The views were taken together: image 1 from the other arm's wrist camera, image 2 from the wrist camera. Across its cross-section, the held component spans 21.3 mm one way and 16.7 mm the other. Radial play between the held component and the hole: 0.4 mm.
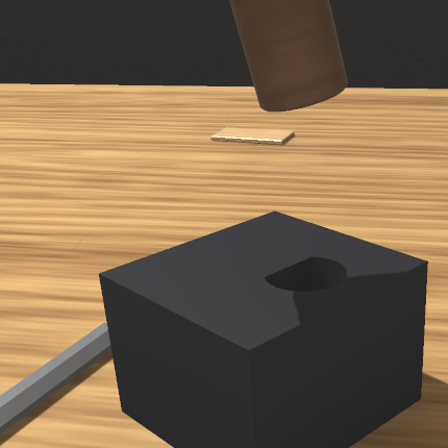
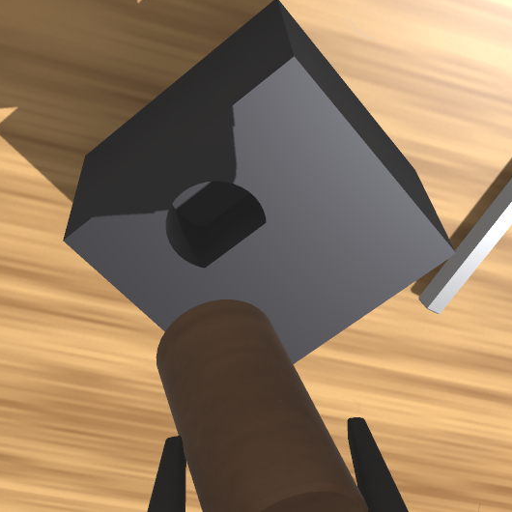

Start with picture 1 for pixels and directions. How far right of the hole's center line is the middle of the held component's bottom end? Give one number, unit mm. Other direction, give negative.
+0.9
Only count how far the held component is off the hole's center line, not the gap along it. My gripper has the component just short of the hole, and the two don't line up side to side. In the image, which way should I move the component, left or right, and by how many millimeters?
Left, 0.9 mm
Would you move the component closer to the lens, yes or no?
No
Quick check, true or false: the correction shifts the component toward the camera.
False
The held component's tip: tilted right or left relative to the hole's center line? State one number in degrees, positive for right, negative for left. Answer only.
+13.0
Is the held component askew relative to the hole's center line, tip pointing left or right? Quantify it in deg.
Right, 13.0°
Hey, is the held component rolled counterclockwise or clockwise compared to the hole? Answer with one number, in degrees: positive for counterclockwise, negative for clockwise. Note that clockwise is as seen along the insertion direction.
-34.8
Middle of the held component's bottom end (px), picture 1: (304, 97)
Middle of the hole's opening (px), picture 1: (305, 273)
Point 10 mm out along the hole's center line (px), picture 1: (304, 237)
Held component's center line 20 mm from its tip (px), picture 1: (281, 8)
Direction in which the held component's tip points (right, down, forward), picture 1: [0.25, 0.85, 0.47]
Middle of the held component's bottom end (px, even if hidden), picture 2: (215, 348)
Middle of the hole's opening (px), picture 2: (216, 226)
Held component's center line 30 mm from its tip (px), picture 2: (265, 467)
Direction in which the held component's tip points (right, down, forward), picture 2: [-0.31, -0.50, 0.81]
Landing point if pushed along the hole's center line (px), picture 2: (212, 222)
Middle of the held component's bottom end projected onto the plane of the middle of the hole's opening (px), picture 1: (309, 274)
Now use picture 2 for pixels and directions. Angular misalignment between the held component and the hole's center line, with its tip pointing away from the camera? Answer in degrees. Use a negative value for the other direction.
-0.4
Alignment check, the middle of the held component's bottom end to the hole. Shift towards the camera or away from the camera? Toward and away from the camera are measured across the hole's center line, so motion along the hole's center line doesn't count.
Away
